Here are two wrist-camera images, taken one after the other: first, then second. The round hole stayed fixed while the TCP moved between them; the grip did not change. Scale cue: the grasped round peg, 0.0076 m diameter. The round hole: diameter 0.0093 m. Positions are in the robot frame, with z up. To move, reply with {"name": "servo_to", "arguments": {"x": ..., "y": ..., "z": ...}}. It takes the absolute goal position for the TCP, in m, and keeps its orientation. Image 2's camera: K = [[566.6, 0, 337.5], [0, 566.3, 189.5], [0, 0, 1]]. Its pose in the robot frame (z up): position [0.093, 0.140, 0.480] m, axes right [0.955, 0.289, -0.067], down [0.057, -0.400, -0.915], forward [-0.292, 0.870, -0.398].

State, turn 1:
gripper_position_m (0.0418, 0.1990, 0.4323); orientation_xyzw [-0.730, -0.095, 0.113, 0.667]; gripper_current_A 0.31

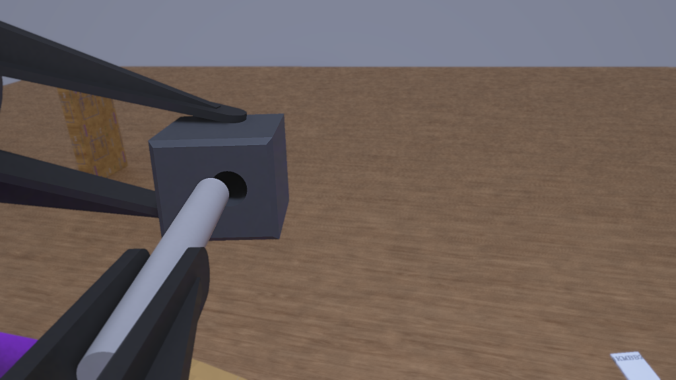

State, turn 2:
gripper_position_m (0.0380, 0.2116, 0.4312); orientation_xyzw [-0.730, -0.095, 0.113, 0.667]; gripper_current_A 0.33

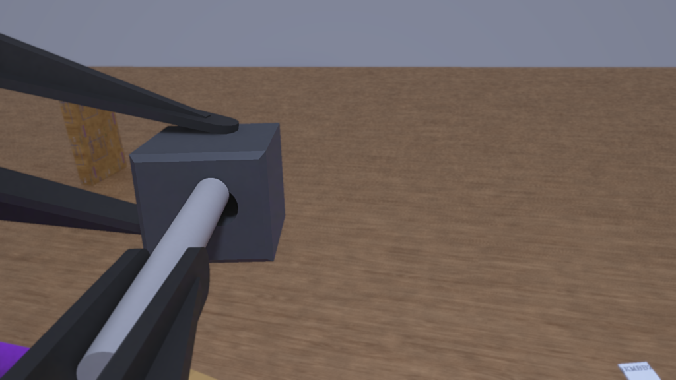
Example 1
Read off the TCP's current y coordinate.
0.2116

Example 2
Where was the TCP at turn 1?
(0.0418, 0.1990, 0.4323)

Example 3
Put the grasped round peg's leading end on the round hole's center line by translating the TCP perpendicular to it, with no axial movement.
{"name": "servo_to", "arguments": {"x": 0.0388, "y": 0.2115, "z": 0.4279}}
